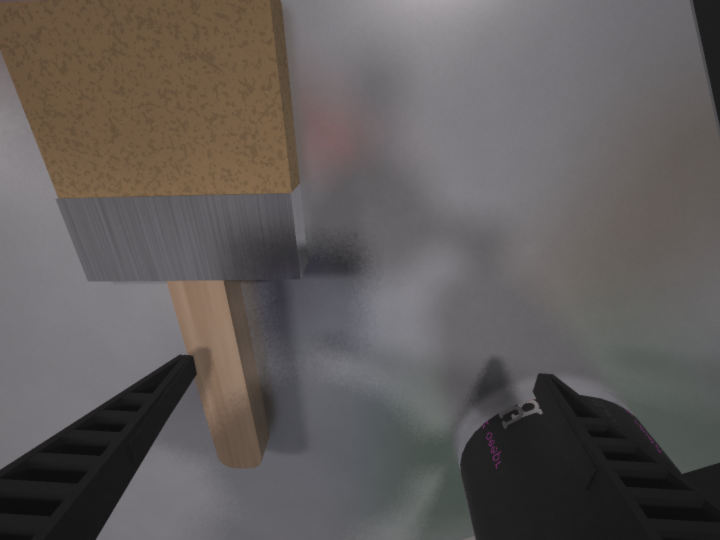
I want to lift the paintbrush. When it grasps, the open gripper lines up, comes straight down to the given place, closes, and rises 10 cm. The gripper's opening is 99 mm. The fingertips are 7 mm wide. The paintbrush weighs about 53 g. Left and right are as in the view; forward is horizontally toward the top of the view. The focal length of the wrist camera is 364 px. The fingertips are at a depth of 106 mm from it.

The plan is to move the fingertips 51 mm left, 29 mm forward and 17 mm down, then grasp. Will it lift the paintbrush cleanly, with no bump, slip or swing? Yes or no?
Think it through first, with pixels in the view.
Open fingertips: [38, 249] and [359, 263]
Their height above the table: 10 mm
Way in: clear.
The fingers overlap it by 3 mm from their tips.
Width at the pads: 66 mm
Once gripped, the pads press on it head-on.
Weight: about 53 g
Center of mass: [194, 239], 4 mm horizontally from the middle of where it's gripped
The pads can hold that.
Answer: Yes

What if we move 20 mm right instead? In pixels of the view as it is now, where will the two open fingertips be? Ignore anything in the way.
[262, 366] and [605, 384]
